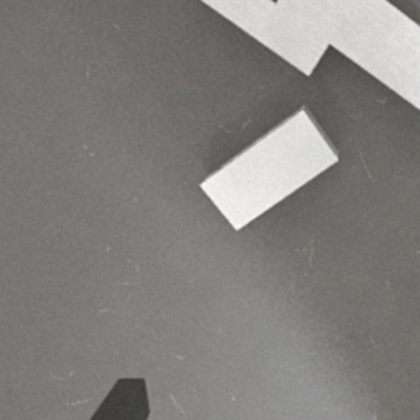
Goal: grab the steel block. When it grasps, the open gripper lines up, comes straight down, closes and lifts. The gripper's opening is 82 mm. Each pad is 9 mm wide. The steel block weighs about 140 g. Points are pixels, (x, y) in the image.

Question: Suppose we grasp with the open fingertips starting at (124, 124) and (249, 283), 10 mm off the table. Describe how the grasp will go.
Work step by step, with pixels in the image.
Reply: Way in: clear.
Between the pads: nothing. They close 7 mm to the side of it.
Answer: The fingers miss it, and close on air.
